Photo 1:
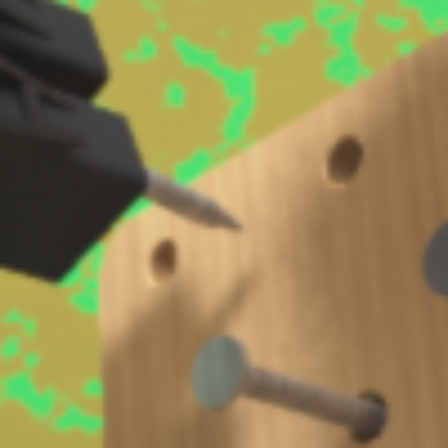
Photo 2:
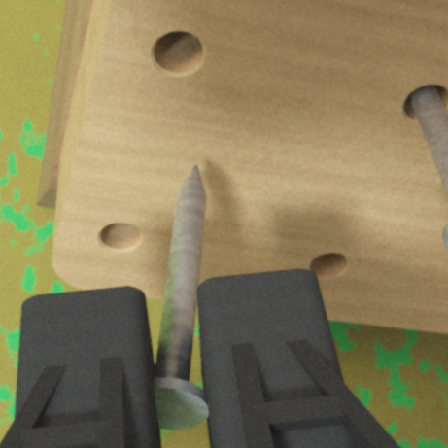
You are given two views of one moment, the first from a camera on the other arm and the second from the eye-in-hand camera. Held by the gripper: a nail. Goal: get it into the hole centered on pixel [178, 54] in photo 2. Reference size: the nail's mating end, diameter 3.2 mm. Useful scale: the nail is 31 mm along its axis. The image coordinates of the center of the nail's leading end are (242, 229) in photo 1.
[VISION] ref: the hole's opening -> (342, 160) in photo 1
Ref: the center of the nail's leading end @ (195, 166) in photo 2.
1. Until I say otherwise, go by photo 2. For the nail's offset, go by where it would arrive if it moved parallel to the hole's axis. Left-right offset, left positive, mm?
-0.8 mm

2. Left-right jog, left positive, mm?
0.8 mm

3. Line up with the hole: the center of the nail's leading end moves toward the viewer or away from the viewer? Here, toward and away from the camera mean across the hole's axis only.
Toward

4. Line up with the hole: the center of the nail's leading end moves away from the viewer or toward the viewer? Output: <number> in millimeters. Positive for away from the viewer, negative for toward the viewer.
-12.3
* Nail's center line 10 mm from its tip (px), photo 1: (170, 195)
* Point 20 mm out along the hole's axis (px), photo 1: (202, 103)
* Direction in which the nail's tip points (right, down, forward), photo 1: [0.81, 0.34, 0.48]
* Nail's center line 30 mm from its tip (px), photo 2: (168, 402)
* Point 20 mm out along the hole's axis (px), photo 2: (189, 187)
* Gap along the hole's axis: 4.3 mm
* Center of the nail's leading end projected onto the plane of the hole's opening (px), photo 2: (193, 141)
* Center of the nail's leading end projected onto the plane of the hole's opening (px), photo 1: (271, 240)
